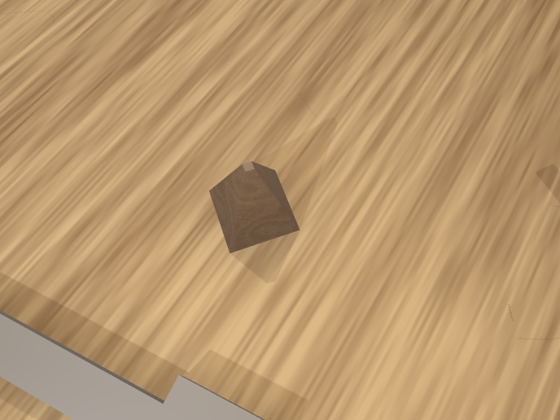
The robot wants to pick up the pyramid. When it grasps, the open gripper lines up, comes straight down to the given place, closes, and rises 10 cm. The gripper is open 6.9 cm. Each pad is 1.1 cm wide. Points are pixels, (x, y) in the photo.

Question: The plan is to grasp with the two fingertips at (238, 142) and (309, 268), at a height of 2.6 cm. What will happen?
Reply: It's held firmly, and lifts cleanly.
